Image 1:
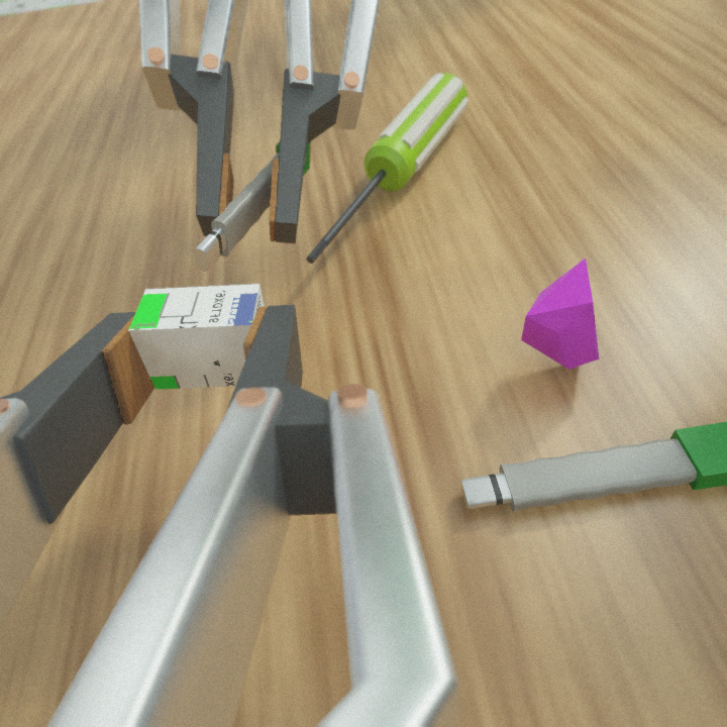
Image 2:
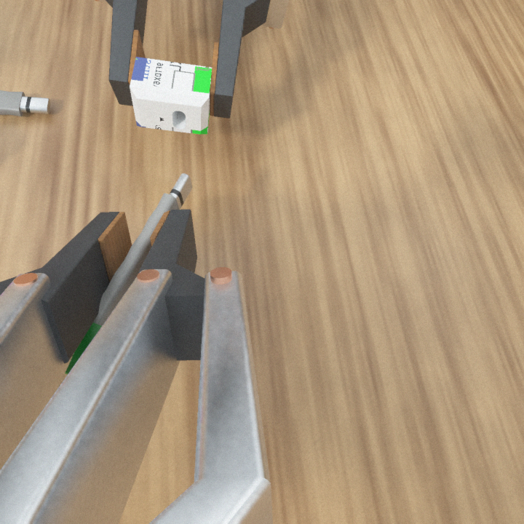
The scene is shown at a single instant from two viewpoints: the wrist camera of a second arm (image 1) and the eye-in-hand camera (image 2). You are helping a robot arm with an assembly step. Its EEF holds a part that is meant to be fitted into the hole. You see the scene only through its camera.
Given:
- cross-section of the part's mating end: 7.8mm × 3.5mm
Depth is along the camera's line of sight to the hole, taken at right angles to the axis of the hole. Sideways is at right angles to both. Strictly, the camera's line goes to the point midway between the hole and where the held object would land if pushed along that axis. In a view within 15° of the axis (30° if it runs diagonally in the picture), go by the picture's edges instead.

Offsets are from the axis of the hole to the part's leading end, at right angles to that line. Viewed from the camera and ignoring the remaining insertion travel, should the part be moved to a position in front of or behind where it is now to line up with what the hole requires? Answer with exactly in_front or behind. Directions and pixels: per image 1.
in_front

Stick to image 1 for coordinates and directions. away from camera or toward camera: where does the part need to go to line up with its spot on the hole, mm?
toward camera, 3.2 mm
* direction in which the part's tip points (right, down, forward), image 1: [-0.33, 0.69, -0.65]
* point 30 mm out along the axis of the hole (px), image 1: (222, 243)
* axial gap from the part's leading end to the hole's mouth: 24.1 mm
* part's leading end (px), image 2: (187, 181)
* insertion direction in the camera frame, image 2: [0.03, -0.91, 0.40]
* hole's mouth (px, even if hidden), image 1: (202, 314)

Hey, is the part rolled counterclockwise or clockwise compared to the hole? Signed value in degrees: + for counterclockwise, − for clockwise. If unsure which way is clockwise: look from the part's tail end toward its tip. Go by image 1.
9

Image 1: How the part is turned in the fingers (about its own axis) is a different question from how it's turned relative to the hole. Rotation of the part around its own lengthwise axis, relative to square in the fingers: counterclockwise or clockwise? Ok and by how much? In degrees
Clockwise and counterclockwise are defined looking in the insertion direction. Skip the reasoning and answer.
clockwise, 3 degrees

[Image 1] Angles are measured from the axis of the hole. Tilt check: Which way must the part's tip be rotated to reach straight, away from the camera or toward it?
The tip must be rotated 10° toward the camera.

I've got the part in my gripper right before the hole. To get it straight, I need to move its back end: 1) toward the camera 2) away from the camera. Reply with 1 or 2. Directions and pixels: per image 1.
2
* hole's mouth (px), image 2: (179, 120)
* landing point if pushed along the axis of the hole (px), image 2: (193, 124)
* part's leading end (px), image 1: (201, 260)
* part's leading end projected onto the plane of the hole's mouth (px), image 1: (182, 319)

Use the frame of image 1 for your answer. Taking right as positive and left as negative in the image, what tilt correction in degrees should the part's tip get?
17°
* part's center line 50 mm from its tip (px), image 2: (107, 314)
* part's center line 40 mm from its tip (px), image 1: (266, 187)

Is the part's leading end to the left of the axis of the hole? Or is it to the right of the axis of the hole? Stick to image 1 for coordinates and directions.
left

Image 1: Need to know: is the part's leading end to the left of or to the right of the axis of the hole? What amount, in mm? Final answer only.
left, 4.1 mm
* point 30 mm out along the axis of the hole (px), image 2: (168, 192)
